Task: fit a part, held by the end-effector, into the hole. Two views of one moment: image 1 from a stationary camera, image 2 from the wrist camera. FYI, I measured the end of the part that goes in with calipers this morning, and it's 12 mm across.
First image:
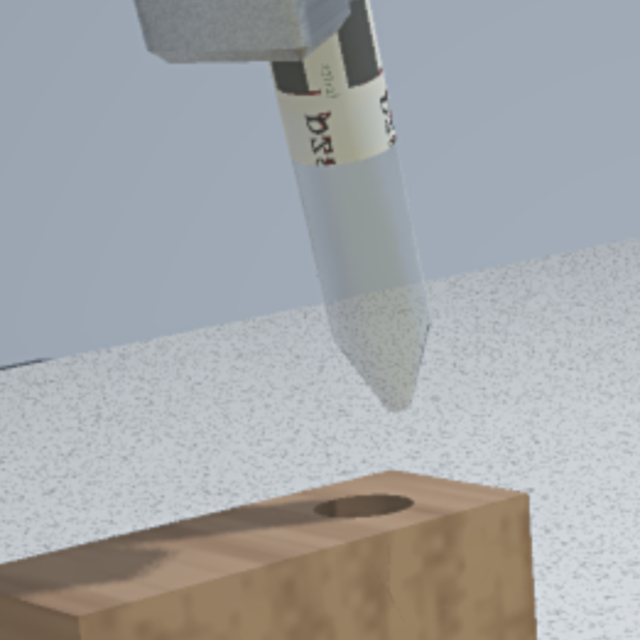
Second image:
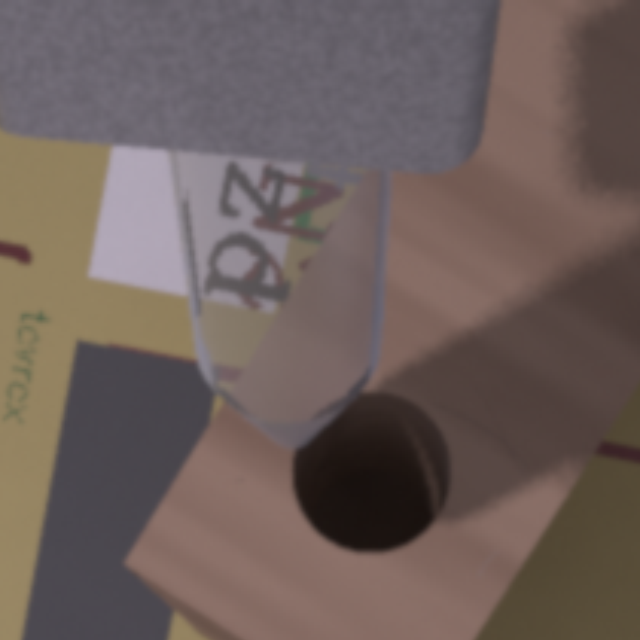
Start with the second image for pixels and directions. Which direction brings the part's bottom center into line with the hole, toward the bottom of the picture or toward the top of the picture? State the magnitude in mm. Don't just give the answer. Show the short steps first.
Bottom at (291, 429), hole at (371, 472)
Gap along the axis ≈ 12.8 mm
Pushed straight in, it lands at (299, 467)
Its miss has a component of 5.9 px toward the top of the picture
Scale that way ≈ 12.88 px/mm
Offset = 5.9 / 12.88 = 0.5 mm
So: 0.5 mm down

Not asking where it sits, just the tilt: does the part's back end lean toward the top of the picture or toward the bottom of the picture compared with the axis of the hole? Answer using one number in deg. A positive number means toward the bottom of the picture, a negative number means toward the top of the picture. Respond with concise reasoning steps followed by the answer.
Bottom at (291, 429)
20 mm back along its center line: (285, 244)
If it were straight, that would be at (275, 349)
The difference has a component of 110.3 px toward the top of the picture
At about 17.69 px/mm, that's 110.3 / 17.69 = 6.2 mm
Its back end leans asin(6.2 / 20) = 18° that way, so its bottom points toward the bottom of the picture
So: -18

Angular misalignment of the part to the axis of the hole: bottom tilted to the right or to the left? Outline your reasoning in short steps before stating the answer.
Bottom at (291, 429)
20 mm back along its center line: (285, 244)
If it were straight, that would be at (275, 349)
The difference has a component of 9.1 px to the right
At about 17.17 px/mm, that's 9.1 / 17.17 = 0.5 mm
Its back end leans asin(0.5 / 20) = 1° that way, so its bottom points to the left
So: Left
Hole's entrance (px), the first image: (363, 505)
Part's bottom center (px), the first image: (398, 406)
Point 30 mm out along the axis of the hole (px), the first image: (344, 268)
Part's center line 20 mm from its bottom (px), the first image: (367, 258)
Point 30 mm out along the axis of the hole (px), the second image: (372, 369)
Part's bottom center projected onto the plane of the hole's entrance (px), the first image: (406, 506)
